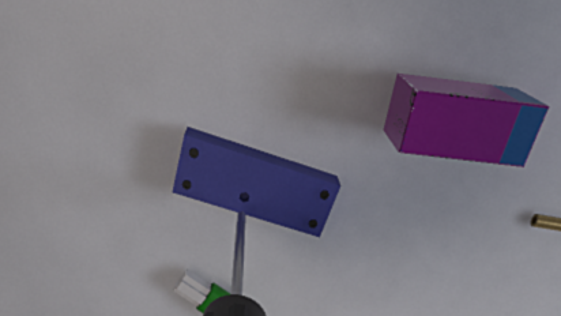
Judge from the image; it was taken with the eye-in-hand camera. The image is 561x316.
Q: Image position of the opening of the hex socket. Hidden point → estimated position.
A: (244, 197)
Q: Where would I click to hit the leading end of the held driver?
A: (241, 215)
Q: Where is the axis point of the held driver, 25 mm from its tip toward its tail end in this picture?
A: (239, 240)
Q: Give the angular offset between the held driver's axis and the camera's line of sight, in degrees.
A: 22
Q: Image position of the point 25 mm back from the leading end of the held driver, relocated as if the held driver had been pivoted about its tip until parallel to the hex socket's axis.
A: (239, 240)
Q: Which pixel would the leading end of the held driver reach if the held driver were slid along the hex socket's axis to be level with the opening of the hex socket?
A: (241, 206)
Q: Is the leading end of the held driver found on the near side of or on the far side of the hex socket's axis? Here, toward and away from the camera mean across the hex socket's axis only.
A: far side
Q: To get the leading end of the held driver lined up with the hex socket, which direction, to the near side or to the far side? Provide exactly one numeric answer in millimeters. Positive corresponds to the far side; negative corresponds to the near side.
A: -4.0
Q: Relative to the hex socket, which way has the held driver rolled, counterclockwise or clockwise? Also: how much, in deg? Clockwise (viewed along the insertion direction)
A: Hard to tell from this view: probably between 13° clockwise and 22° counterclockwise. A closer look or another angle would help.
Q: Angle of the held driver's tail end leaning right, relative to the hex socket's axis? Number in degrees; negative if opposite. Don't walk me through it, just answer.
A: 0
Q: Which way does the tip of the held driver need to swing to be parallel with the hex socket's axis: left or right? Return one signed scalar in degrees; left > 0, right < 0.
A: 0
